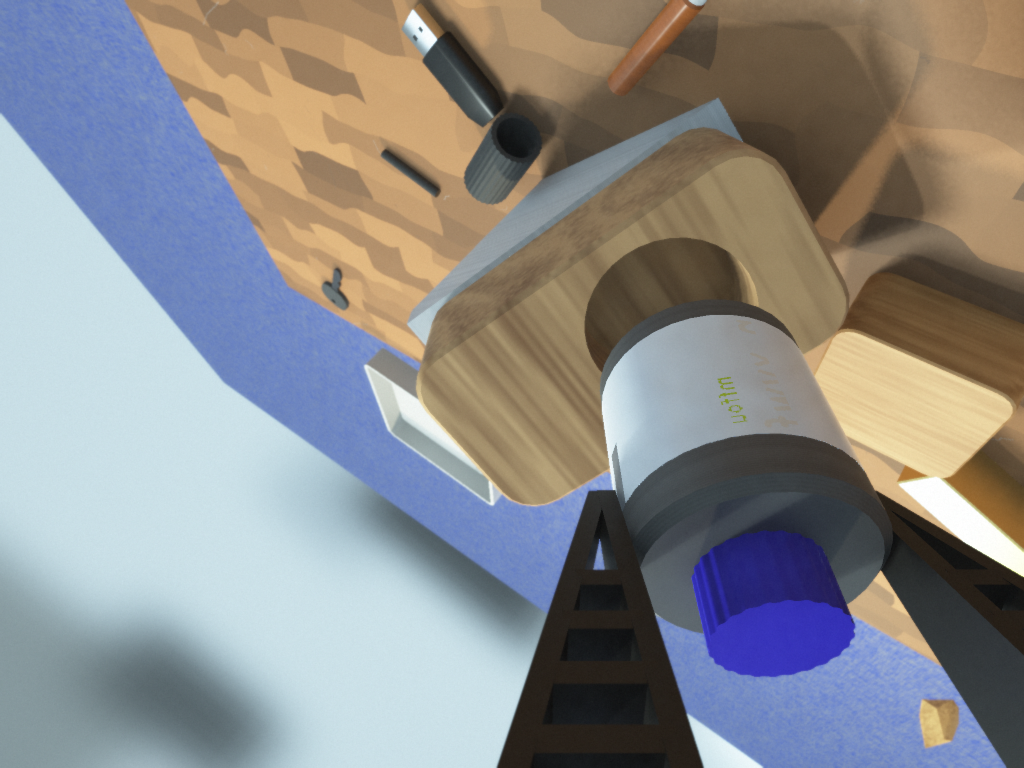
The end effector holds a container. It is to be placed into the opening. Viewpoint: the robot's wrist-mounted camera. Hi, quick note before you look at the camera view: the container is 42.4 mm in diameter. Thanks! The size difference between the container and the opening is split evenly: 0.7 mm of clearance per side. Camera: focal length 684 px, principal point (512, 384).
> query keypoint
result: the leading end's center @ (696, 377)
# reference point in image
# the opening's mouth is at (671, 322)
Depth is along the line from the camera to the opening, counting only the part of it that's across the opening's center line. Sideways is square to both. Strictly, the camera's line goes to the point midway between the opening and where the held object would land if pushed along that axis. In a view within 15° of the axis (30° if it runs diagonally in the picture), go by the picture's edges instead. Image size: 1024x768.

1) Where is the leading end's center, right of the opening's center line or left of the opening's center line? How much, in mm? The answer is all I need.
1 mm left
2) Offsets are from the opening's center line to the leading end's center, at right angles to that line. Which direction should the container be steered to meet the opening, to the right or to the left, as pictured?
It should be steered to the right.
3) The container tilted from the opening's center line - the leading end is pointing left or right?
right
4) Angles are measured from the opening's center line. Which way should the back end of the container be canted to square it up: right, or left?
It should be canted right.
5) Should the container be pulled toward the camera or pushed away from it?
pulled
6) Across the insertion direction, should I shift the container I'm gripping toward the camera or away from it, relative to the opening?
I should shift it toward the camera.
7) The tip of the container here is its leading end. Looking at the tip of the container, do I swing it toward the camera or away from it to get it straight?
Away
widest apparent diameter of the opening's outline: 178 px
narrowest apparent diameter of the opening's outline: 156 px
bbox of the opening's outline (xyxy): [584, 237, 758, 398]
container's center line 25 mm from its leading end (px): (722, 459)
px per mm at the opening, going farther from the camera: 3.6
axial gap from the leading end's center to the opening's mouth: 28 mm
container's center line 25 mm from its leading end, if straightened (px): (728, 437)
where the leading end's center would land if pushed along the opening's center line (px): (670, 327)
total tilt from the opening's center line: 12°
